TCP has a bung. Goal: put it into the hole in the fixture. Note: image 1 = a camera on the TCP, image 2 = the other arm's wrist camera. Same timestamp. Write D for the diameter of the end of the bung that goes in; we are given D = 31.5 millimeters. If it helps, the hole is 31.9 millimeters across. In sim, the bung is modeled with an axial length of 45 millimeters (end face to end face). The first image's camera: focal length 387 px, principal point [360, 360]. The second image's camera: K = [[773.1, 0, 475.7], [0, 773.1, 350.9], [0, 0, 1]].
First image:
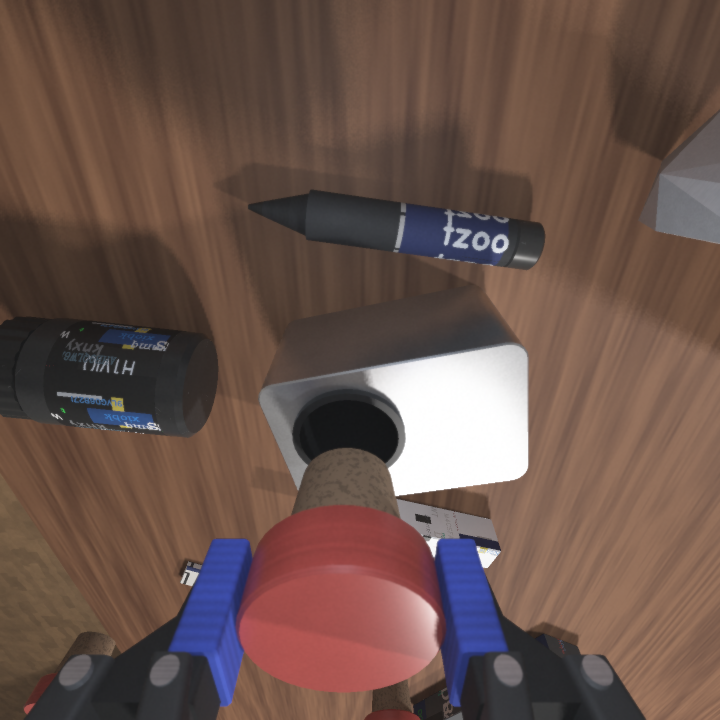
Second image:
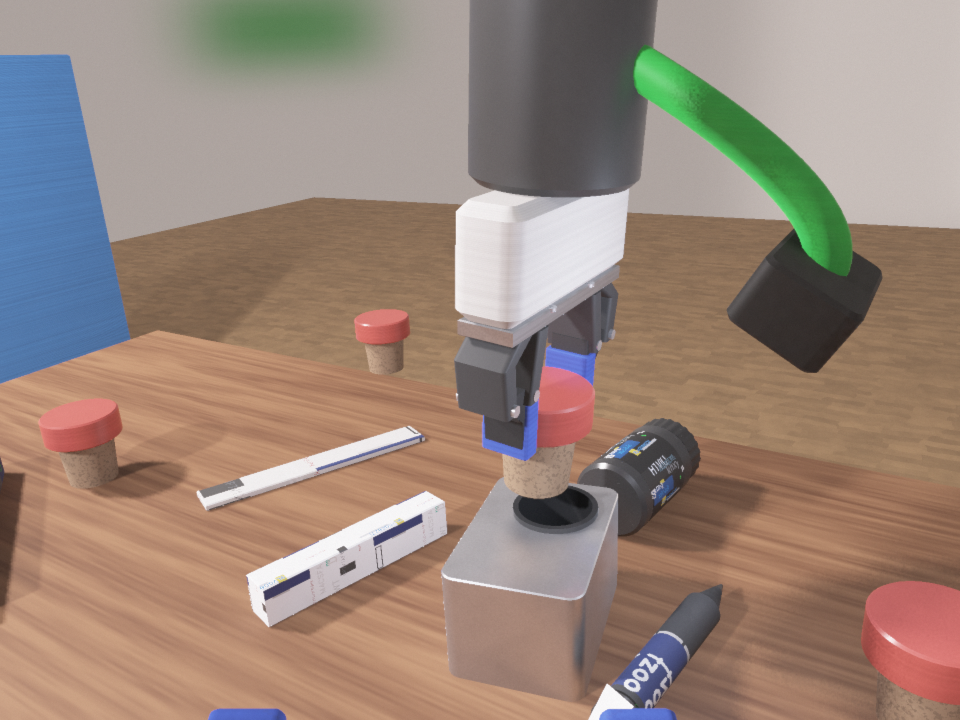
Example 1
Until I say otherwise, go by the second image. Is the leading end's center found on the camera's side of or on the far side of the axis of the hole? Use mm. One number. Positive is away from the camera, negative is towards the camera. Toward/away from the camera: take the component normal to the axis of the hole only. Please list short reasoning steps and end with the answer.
The second image: leading end at [536, 480], hole at [555, 505]
The first image: leading end at [347, 483], hole at [349, 439]
Let g be the gap along the axis, d the offset away from the second image's camera, and s the offset to the right in the second image
s ≈ -7.9 mm
In the second image it looks 10.8 mm out along the axis: 0.86 g + 0.52 d + 0.01 s = 10.8
In the first image it looks 0.3 mm across the axis (right is positive): -0.86 d - 0.52 s = 0.3
Solving: g = 10.0 mm, d = 4.4 mm
=> 4.4
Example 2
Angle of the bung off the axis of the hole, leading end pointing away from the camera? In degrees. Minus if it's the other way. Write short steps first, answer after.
If it were straight, the bung would be seen about 61° from end-on
It's seen about 58° from end-on
Its tail end leans 61 - 58 = 3° towards the camera, so its leading end points away from the camera
=> 3
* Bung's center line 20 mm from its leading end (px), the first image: [345, 538]
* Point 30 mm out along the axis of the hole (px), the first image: [344, 520]
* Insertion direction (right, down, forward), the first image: [0.02, -0.51, 0.86]
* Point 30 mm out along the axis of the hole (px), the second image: [554, 442]
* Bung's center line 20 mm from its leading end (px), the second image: [538, 439]
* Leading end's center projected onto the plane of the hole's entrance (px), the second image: [536, 500]
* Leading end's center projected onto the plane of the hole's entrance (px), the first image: [348, 460]
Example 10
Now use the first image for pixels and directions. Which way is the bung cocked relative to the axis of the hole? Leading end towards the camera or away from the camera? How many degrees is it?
Away, 5°
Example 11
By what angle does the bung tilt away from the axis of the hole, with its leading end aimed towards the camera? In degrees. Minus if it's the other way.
-5
